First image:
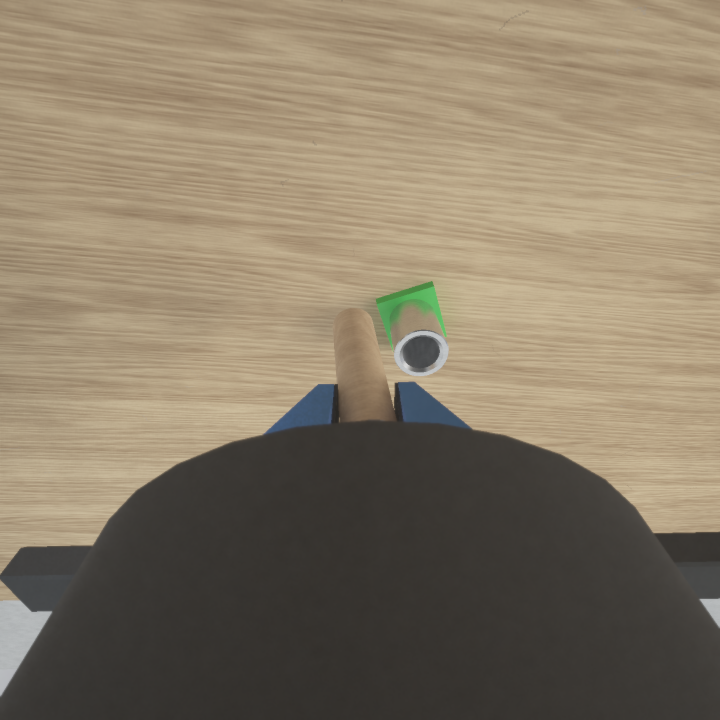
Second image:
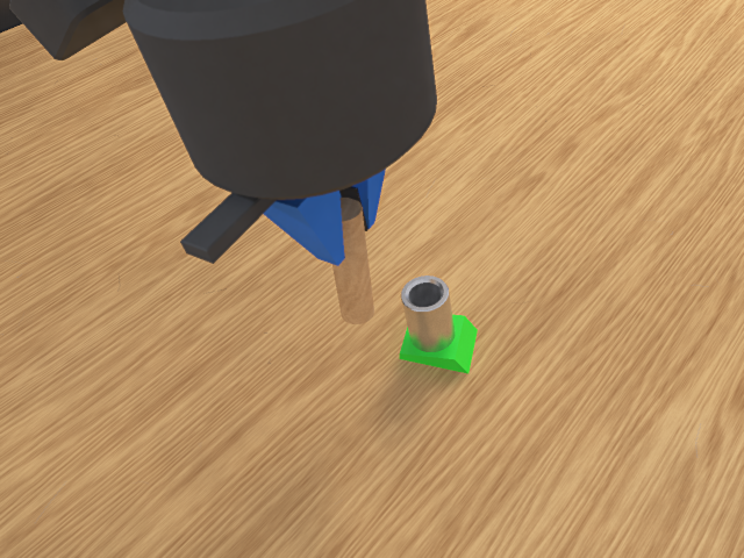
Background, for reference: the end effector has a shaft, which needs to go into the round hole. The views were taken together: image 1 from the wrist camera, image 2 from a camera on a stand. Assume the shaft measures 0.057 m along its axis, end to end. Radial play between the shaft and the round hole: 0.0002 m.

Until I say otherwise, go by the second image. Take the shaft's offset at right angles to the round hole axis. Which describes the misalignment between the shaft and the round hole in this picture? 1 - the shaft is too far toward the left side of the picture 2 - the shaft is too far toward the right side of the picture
1
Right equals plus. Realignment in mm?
31.6 mm
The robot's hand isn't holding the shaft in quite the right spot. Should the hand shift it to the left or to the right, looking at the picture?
It should shift it to the right.
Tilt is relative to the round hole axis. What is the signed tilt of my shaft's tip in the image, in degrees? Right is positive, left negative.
-6°
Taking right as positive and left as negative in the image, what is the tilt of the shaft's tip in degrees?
-6°
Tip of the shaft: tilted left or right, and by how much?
Left by 6°
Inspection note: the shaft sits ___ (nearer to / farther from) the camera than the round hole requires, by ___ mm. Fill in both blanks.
Nearer to, 8.6 mm
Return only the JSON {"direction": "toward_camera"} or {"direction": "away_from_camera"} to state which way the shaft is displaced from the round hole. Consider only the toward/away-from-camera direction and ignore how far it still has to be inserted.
{"direction": "toward_camera"}
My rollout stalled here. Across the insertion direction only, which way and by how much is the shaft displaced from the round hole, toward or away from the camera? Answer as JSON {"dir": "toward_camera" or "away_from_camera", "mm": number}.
{"dir": "toward_camera", "mm": 8.6}
